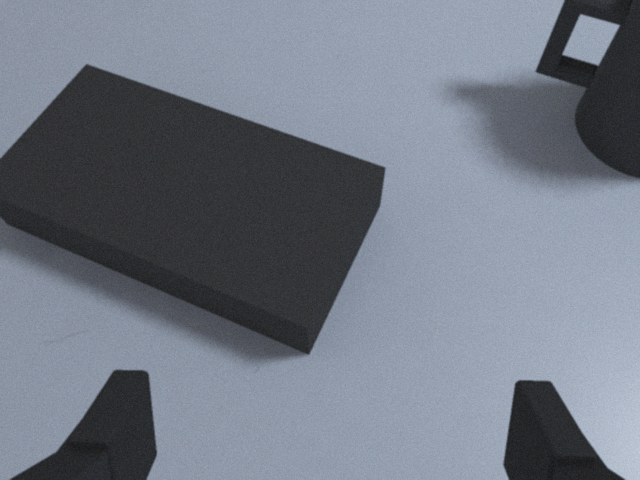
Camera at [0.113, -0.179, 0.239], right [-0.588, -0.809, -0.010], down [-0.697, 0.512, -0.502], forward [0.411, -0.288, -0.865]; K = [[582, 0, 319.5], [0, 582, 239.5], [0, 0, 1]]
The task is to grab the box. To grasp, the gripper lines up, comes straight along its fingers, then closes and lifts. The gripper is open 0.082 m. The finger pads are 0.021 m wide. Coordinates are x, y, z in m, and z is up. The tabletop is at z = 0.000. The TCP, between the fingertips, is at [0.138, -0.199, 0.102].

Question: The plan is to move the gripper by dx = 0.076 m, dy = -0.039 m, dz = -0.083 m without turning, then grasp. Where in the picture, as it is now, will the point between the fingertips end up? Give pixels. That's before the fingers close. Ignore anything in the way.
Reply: [297, 263]

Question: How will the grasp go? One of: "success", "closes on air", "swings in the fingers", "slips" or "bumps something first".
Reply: bumps something first
